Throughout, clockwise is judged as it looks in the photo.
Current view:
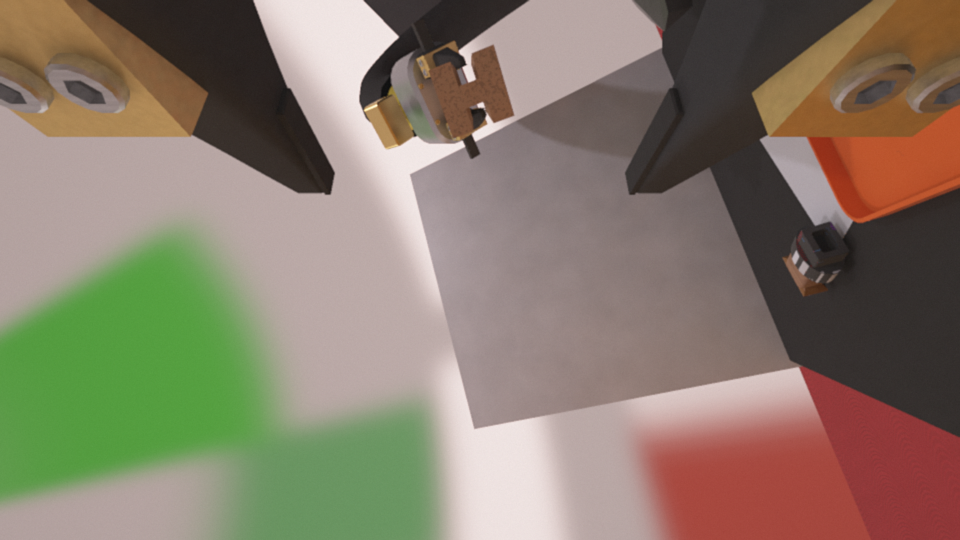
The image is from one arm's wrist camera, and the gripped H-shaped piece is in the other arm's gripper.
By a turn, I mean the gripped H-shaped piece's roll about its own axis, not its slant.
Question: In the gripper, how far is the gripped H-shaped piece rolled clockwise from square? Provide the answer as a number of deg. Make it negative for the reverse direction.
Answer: 4

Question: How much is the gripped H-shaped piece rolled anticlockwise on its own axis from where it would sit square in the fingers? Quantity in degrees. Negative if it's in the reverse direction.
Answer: -4
